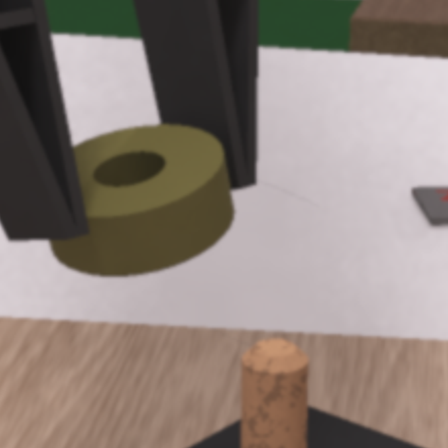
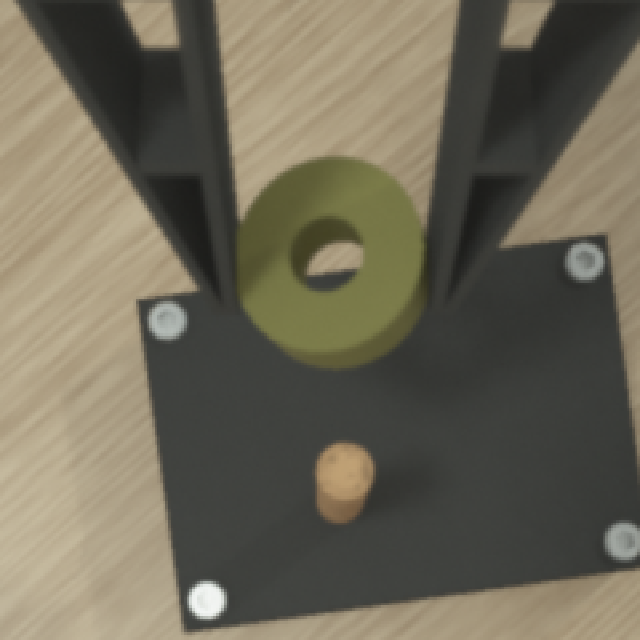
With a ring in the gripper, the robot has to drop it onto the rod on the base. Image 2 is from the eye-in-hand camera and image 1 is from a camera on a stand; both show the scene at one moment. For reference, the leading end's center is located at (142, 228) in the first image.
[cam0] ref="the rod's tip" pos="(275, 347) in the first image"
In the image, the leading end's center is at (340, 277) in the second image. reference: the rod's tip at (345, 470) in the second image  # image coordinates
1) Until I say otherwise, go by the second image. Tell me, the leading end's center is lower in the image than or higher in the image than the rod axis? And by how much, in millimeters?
higher, 24 mm

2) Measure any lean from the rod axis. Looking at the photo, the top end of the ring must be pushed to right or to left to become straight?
right

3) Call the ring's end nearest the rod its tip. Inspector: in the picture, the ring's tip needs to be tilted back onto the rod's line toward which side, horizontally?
Left
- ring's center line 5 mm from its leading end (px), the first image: (135, 194)
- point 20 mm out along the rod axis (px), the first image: (277, 193)
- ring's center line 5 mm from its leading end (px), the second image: (332, 264)
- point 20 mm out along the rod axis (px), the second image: (349, 447)
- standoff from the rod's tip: 9 mm
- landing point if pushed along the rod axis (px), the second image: (339, 299)
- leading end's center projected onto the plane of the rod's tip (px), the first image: (144, 291)
